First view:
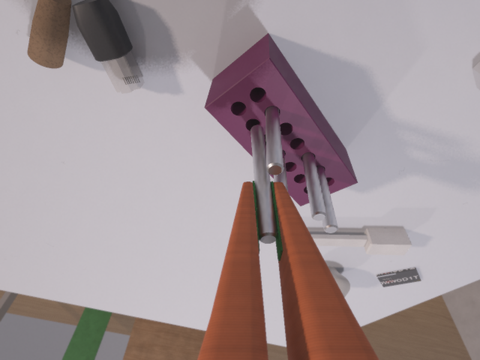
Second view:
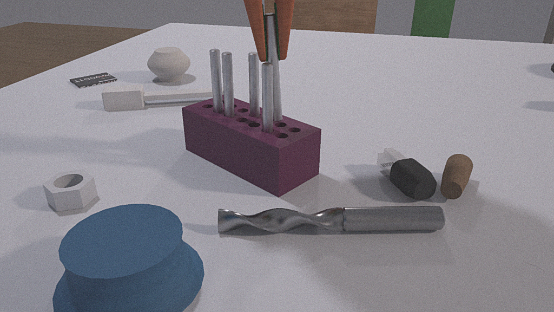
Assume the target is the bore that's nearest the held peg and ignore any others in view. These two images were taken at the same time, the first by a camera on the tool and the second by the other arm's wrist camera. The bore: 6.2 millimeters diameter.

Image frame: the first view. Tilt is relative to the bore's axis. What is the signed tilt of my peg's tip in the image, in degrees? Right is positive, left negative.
-4°
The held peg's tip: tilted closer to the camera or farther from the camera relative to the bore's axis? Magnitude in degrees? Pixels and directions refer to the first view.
0 degrees
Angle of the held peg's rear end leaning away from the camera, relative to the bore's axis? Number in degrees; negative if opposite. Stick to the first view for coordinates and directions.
0
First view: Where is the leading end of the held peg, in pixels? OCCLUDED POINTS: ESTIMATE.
(257, 129)
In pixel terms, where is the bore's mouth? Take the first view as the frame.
(253, 125)
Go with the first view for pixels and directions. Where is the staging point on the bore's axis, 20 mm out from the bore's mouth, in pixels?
(251, 156)
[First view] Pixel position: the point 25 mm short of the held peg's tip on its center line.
(261, 171)
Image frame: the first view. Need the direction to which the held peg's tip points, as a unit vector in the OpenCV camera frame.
[0.00, -0.71, 0.71]
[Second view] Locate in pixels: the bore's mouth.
(280, 124)
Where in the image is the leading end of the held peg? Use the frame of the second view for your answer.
(277, 119)
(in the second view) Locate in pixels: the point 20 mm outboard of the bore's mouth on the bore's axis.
(280, 87)
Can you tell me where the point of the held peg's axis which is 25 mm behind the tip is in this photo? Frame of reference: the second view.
(273, 72)
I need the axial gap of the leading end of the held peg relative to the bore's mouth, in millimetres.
2.5
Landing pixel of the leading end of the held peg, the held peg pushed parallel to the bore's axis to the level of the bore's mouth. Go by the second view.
(277, 124)
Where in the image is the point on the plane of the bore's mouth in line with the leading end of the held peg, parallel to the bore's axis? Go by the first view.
(257, 126)
